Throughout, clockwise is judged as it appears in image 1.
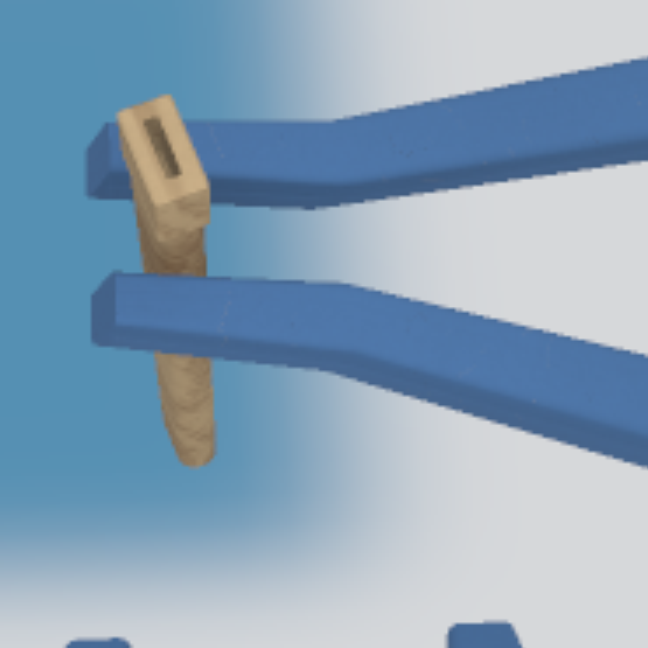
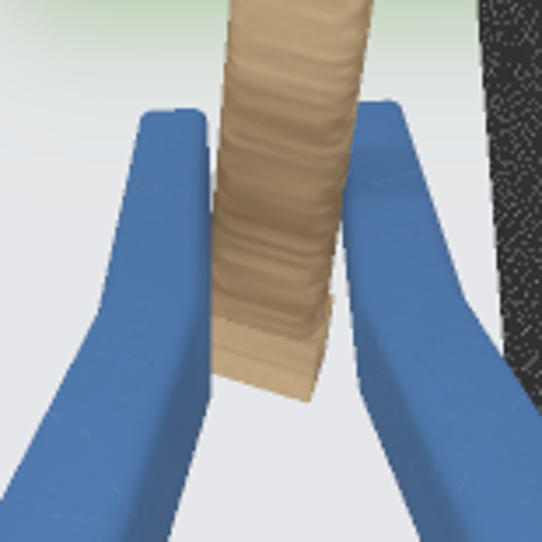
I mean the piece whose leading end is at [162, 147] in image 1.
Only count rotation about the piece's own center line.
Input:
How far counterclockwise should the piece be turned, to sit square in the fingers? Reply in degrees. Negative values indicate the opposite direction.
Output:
-18
